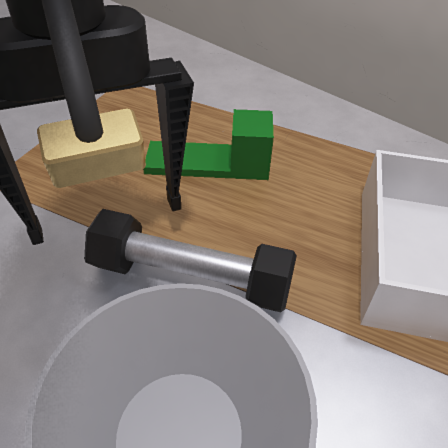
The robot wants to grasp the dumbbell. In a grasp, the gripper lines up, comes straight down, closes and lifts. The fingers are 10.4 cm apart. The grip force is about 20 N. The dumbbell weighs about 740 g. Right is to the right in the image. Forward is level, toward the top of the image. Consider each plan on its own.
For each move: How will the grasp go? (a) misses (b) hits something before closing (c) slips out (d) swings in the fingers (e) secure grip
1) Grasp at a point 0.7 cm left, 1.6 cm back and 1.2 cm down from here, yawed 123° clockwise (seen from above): d
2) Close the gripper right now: c
